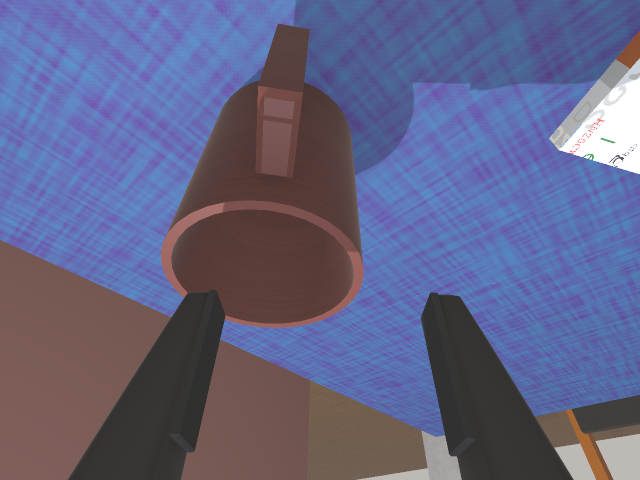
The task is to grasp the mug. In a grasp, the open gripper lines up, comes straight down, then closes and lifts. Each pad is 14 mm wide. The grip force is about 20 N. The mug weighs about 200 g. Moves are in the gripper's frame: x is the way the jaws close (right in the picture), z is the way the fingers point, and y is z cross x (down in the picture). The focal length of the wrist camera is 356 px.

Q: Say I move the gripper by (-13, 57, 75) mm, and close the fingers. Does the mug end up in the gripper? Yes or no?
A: No
